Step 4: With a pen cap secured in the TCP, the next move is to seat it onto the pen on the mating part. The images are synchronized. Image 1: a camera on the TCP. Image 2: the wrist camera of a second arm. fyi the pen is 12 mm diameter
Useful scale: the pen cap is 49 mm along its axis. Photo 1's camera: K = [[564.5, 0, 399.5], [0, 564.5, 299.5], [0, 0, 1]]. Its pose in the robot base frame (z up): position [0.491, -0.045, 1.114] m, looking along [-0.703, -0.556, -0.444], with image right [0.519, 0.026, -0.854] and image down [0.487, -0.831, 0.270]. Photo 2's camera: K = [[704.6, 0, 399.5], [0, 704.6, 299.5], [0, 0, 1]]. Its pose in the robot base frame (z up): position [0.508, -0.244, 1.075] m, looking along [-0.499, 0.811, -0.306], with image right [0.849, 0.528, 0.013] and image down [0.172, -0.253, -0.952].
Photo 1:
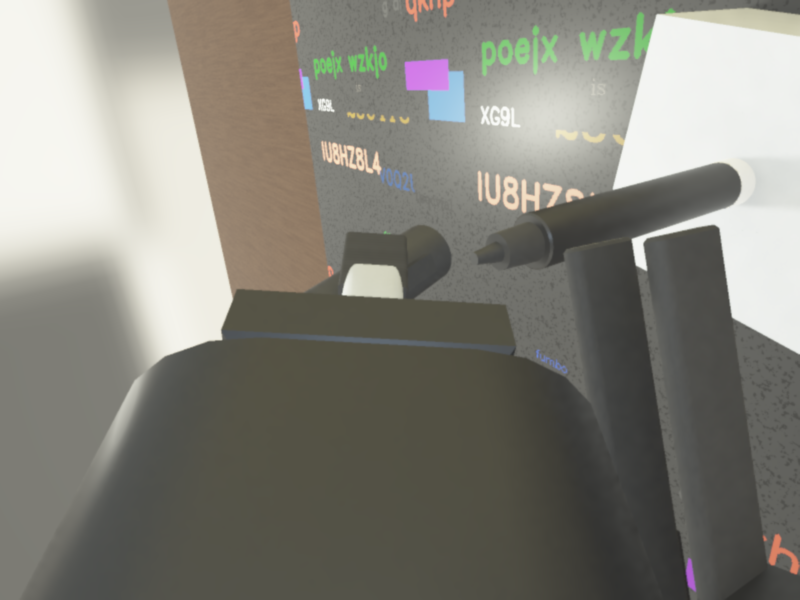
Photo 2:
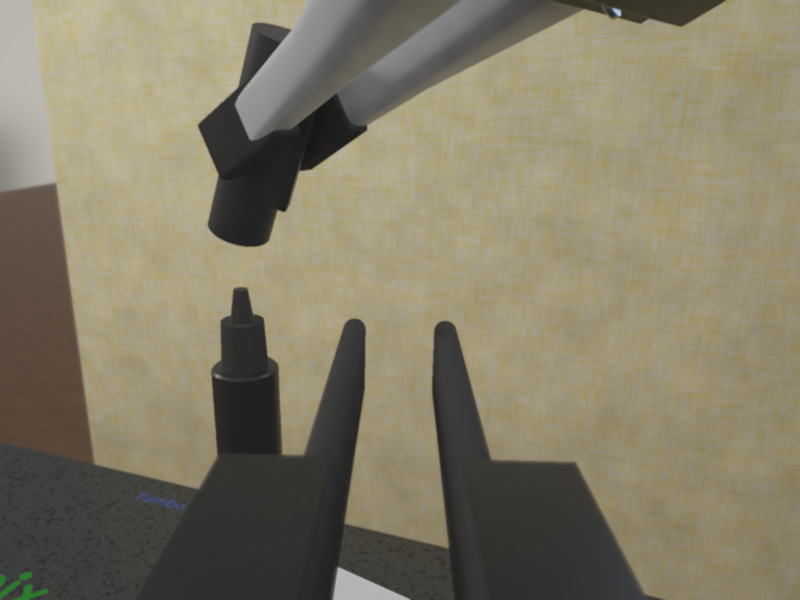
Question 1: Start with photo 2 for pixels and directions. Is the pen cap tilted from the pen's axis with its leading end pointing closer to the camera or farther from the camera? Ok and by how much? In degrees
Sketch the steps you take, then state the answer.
If it were straight, the pen cap would be seen about 78° from end-on
It's seen about 63° from end-on
Its rear end leans 78 - 63 = 15° closer to the camera, so its leading end points farther from the camera
Answer: farther, 15°
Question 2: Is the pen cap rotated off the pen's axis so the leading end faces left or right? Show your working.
Leading end at (238, 231)
10 mm back along its center line: (247, 195)
If it were straight, that would be at (236, 191)
The difference has a component of 10.8 px right
At about 4.19 px/mm, that's 10.8 / 4.19 = 2.6 mm
Its rear end leans asin(2.6 / 10) = 15° that way, so its leading end points left
Answer: left
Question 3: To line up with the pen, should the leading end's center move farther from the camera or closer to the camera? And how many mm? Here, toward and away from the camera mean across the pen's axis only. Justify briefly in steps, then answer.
Photo 2: leading end at (238, 231), pen at (240, 289)
Photo 1: leading end at (427, 252), pen at (474, 258)
Let g be the gap along the axis, d the offset away from photo 2's camera, and s the offset to the right in photo 2
s ≈ 0.5 mm
In photo 2 it looks 14.4 mm out along the axis: 0.96 g + 0.29 d = 14.4
In photo 1 it looks -5.3 mm across the axis (down is positive): -0.99 d - 0.15 s = -5.3
Solving: g = 13.4 mm, d = 5.3 mm
Answer: closer, 5.3 mm
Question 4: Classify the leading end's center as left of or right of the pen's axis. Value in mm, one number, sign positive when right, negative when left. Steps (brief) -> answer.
Leading end at (238, 231), pen at (240, 289)
Gap along the axis ≈ 13.5 mm
Pushed straight on, it lands at (242, 283)
Its miss has a component of 1.8 px right
Scale that way ≈ 4.06 px/mm
Offset = 1.8 / 4.06 = 0.4 mm
Answer: 0.4
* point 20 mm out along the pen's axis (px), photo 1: (413, 277)
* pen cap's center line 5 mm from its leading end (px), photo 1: (416, 259)
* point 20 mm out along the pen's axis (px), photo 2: (235, 209)
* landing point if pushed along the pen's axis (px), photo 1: (468, 240)
